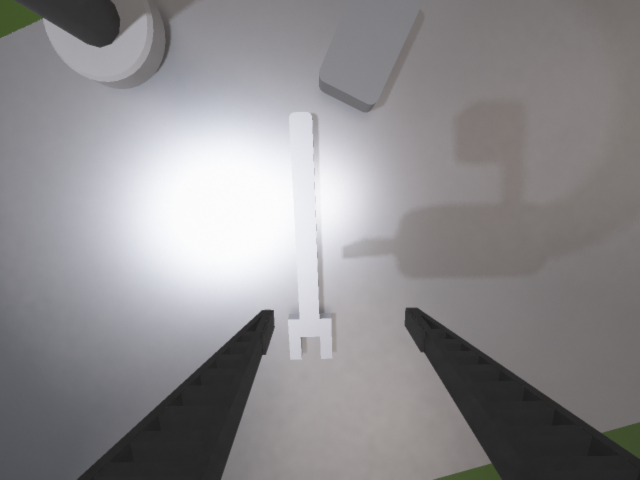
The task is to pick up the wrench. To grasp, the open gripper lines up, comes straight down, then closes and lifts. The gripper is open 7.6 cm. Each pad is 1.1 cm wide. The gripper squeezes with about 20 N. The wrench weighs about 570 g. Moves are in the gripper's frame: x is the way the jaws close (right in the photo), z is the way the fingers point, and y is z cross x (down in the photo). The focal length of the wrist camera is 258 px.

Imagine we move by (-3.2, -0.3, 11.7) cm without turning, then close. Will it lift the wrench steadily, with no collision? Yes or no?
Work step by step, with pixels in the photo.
Open fingertips: (262, 258) and (337, 257)
Their height above the table: 0.7 cm
Way in: clear.
The fingers overlap it by 0.6 cm from their tips.
Width at the pads: 2.0 cm
Once gripped, the pads press on it head-on.
Weight: about 570 g
Center of mass: (307, 257), 0.1 cm horizontally from the middle of where it's gripped
The pads can hold that.
Answer: Yes

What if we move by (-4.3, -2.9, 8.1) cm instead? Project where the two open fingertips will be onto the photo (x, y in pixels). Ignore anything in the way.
(238, 241) and (326, 240)

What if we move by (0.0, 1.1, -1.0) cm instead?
(272, 345) and (409, 343)

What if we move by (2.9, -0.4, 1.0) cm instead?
(323, 303) and (446, 301)

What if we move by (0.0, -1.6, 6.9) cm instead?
(287, 258) and (379, 257)

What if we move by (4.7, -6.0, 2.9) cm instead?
(349, 210) and (467, 208)

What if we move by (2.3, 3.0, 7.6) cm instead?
(316, 306) and (401, 304)

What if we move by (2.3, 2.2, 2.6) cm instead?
(315, 327) and (424, 326)

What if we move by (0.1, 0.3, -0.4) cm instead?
(275, 326) and (408, 324)
